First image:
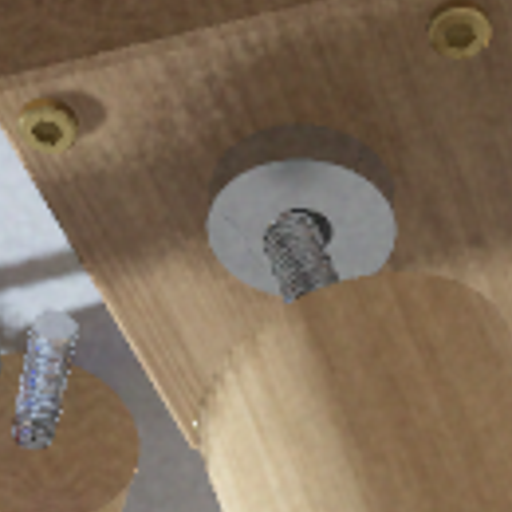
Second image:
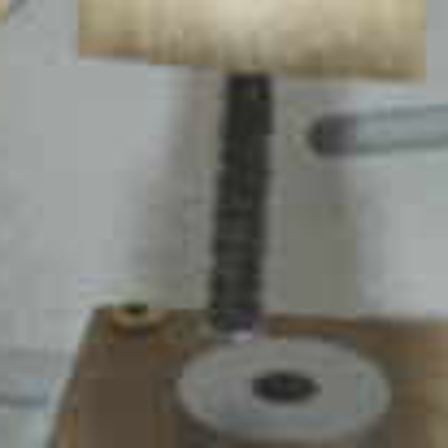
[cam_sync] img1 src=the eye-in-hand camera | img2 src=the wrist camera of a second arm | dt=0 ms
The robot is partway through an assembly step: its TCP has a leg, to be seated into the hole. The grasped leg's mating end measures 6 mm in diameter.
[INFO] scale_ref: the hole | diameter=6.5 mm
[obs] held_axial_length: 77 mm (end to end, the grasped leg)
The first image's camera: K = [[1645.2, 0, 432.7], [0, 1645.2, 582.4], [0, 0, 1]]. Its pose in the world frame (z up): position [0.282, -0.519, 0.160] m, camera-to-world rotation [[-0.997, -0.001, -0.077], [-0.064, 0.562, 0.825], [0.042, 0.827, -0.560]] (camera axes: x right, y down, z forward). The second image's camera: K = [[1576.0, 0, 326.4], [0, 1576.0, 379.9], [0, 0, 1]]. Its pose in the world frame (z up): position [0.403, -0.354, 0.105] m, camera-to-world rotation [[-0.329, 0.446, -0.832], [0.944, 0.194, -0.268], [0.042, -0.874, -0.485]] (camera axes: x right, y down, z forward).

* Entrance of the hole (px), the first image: (301, 232)
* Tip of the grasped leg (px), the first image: (288, 235)
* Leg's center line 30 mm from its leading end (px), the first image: (379, 449)
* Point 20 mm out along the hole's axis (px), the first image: (301, 376)
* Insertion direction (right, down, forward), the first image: [-0.04, -0.83, 0.56]
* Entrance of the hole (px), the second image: (284, 387)
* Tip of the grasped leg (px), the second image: (232, 332)
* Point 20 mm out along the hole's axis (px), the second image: (291, 186)
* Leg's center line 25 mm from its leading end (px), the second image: (251, 54)
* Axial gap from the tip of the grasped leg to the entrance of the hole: 5.4 mm
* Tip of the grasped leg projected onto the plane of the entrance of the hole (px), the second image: (231, 383)
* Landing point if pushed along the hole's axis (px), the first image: (289, 197)
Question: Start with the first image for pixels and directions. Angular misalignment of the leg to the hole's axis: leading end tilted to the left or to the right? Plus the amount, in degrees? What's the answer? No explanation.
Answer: Left, 16.2°
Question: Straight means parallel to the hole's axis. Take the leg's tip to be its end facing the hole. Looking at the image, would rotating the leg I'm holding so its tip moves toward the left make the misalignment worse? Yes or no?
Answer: Yes
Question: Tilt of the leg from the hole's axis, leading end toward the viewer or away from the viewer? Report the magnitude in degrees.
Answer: Away, 3.5°
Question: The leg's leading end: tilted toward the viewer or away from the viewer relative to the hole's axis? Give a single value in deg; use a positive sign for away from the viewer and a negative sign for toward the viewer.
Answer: 3.5
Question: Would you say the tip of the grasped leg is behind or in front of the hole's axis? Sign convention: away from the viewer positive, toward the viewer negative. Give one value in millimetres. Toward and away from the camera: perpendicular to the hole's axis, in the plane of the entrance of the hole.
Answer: -4.7
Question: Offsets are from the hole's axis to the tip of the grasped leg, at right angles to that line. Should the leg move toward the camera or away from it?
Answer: away
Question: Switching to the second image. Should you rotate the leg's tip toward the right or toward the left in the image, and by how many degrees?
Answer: Toward the right, 2.7°
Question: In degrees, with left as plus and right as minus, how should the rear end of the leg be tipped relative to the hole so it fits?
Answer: +2.7°
